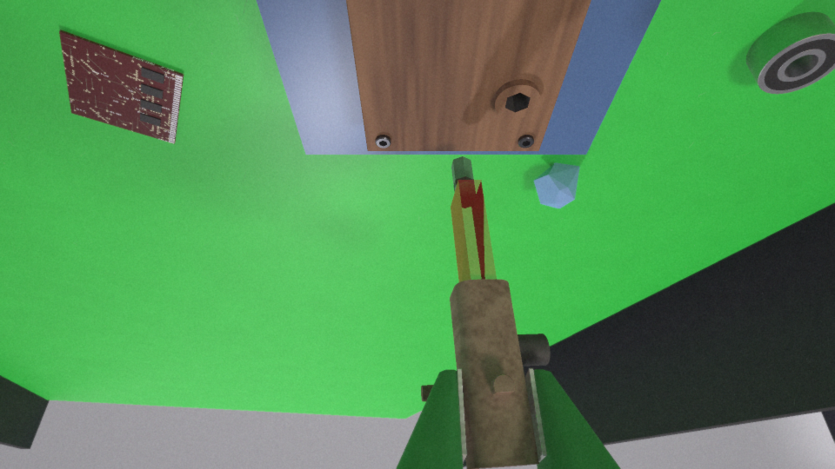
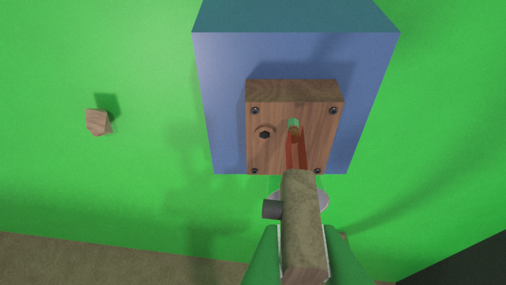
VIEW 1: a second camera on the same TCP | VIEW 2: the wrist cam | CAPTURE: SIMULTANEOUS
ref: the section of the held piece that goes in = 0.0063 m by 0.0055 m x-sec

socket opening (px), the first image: (517, 102)
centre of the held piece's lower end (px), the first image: (460, 162)
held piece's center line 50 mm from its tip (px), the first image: (482, 323)
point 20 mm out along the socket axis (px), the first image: (526, 158)
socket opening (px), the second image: (264, 134)
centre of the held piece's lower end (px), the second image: (292, 121)
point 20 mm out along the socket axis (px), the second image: (265, 159)
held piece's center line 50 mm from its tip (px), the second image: (298, 197)
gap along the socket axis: 7 mm
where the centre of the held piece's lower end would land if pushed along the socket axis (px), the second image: (291, 113)
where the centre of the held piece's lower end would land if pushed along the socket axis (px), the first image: (459, 144)

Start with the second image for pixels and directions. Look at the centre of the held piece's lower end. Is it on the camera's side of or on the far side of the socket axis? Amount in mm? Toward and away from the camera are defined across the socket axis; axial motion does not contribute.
camera's side, 15 mm

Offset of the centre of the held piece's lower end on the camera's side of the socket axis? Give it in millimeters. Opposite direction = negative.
+15

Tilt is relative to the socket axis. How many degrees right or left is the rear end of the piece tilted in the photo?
3.2° left.

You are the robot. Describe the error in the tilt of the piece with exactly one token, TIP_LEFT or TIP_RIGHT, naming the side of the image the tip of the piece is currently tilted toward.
TIP_RIGHT

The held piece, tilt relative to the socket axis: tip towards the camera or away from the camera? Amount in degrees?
away, 2.6 degrees

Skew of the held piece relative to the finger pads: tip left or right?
right

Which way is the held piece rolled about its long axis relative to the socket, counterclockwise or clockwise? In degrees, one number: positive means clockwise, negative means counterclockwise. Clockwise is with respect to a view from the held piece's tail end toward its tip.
+5.0
